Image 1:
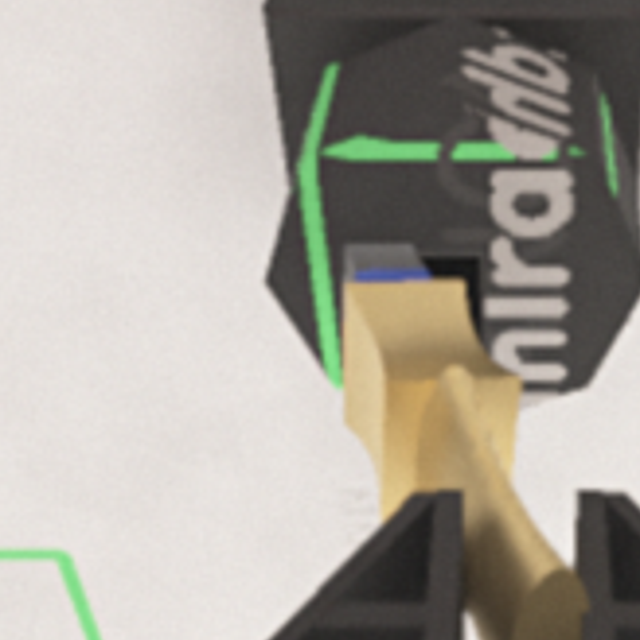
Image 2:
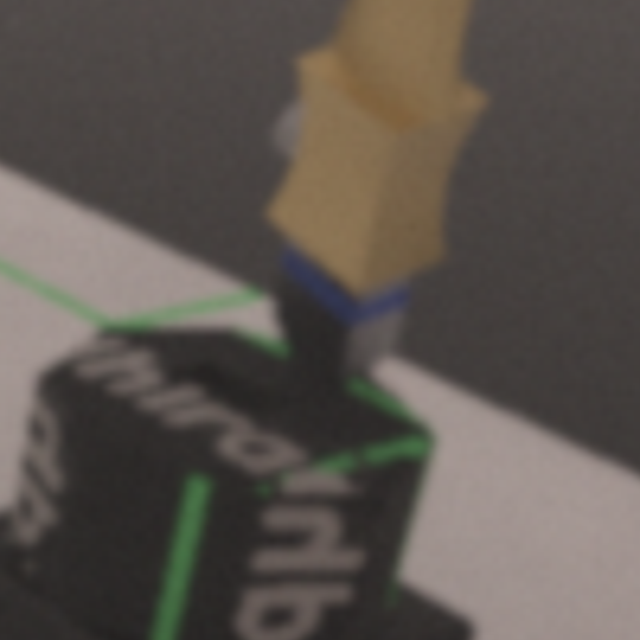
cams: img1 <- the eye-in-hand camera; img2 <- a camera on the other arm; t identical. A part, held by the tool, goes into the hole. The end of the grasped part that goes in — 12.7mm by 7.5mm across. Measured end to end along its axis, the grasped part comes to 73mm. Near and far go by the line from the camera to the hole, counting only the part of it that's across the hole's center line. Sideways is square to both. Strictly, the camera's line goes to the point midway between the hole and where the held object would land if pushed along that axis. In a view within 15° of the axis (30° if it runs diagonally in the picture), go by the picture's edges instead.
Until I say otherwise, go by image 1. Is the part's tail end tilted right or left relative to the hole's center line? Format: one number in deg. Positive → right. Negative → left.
14
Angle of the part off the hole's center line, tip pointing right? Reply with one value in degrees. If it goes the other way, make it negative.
-14
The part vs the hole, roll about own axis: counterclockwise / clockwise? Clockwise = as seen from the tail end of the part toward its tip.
clockwise
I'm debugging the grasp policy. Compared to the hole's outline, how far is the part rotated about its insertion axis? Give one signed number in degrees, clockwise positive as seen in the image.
6°
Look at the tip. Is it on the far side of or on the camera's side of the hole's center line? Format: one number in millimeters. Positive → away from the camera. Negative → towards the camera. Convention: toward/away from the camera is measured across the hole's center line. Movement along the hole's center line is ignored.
-5
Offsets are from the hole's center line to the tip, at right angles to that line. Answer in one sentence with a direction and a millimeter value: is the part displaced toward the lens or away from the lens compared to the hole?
It is displaced 5 mm toward the lens.
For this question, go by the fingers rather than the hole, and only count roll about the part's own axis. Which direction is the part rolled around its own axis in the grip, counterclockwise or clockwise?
clockwise
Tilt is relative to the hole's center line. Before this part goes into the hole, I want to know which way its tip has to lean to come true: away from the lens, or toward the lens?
Toward the lens
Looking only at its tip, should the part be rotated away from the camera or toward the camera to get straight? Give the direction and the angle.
Toward the camera, 14°
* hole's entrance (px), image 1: (447, 306)
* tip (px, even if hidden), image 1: (368, 278)
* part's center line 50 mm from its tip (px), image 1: (466, 499)
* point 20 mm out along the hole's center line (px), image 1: (439, 410)
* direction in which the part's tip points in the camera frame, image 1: [-0.27, -0.50, 0.82]
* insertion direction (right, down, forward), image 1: [0.00, -0.68, 0.73]
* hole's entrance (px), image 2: (227, 384)
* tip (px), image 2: (322, 370)
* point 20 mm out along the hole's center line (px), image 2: (262, 234)
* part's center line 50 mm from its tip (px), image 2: (404, 27)
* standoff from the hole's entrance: 3 mm
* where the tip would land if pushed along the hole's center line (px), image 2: (316, 392)
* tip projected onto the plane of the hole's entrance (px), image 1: (370, 264)
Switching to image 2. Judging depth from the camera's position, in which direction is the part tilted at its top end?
Toward the camera's position
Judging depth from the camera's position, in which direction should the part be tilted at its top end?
Away from the camera's position
